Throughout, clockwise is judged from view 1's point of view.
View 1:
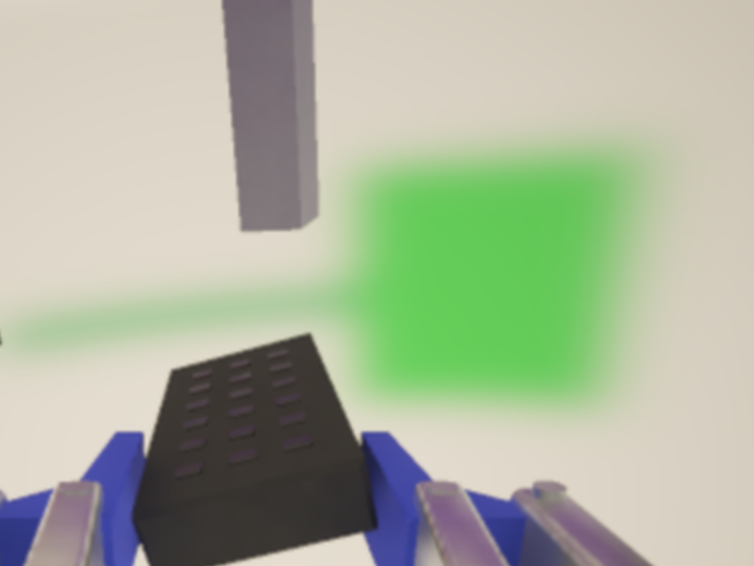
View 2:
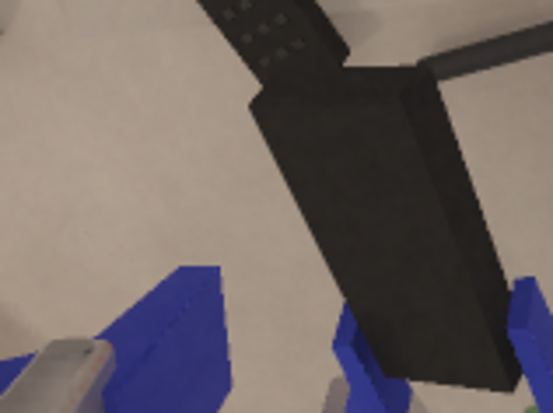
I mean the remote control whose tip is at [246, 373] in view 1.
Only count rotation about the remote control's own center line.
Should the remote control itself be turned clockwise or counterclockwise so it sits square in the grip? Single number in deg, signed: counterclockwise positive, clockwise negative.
-15

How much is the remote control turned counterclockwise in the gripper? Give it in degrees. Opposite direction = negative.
+15
